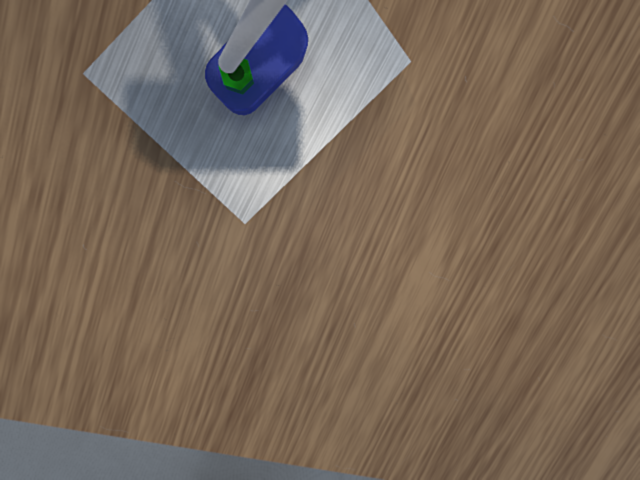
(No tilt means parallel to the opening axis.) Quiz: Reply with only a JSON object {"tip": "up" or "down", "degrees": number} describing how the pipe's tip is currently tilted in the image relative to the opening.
{"tip": "down", "degrees": 3}

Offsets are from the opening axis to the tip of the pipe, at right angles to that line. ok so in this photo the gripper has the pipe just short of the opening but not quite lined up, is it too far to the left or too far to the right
too far to the left

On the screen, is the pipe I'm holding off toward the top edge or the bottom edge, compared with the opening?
bottom

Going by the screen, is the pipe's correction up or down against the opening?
The correction is up on the screen.

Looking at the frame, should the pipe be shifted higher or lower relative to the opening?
Higher

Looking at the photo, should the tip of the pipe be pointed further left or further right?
It should be pointed further right.

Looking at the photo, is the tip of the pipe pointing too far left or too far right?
It's pointing too far left.

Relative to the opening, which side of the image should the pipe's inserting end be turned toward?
Right
